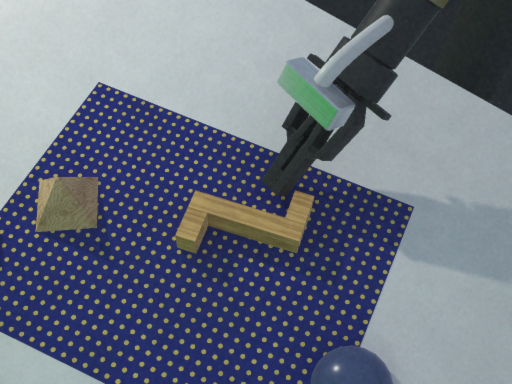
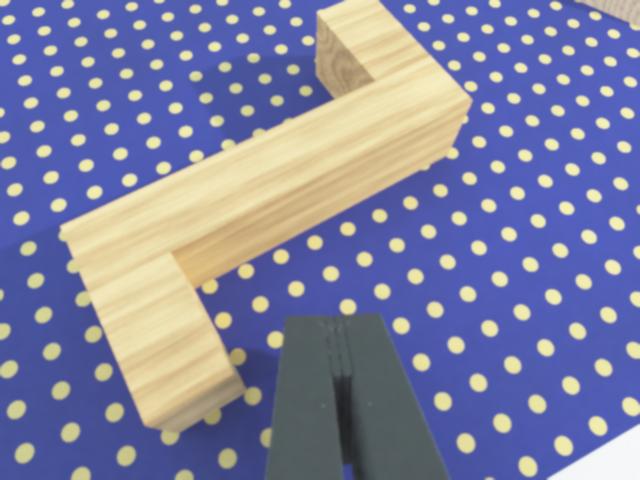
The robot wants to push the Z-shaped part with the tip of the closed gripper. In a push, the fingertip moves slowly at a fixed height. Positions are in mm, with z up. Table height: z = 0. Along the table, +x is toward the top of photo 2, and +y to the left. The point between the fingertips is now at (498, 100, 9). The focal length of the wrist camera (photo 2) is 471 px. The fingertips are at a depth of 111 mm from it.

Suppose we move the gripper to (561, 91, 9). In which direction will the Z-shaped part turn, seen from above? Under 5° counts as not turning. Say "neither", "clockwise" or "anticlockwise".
anticlockwise

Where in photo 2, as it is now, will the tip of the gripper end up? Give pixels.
(362, 141)

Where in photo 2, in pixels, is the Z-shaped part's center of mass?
(285, 184)

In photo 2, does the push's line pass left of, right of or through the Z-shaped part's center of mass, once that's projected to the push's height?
Right of it
